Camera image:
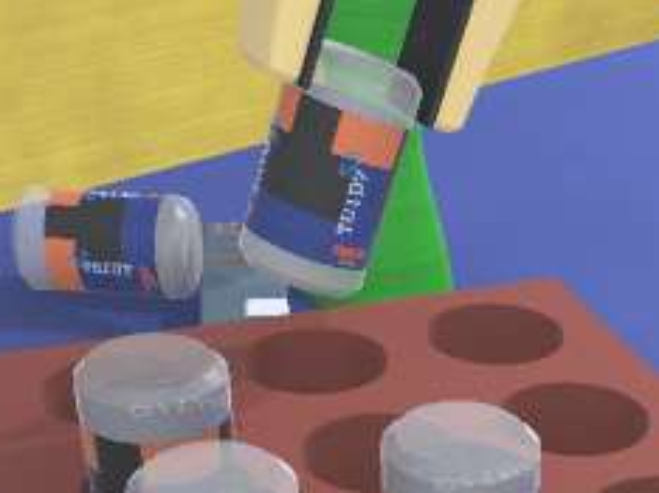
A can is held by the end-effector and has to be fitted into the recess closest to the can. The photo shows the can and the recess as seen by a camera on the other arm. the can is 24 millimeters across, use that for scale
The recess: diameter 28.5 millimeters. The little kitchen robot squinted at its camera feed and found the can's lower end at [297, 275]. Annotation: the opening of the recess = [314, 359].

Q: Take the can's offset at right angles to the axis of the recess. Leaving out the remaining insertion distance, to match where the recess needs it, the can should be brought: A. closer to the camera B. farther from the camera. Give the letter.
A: A
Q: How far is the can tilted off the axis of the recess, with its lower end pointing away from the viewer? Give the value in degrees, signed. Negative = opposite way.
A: -9
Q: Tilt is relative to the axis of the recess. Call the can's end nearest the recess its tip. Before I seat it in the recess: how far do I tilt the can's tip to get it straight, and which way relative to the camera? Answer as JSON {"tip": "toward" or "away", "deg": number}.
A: {"tip": "away", "deg": 9}
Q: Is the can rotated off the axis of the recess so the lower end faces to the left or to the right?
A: left
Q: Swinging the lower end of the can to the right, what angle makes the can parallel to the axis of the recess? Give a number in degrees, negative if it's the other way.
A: 20
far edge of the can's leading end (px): [294, 261]
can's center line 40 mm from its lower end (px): [360, 61]
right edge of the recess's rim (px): [388, 358]
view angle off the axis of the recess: 64°
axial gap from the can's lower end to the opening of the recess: 14 mm
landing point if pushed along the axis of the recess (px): [301, 344]
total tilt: 22°
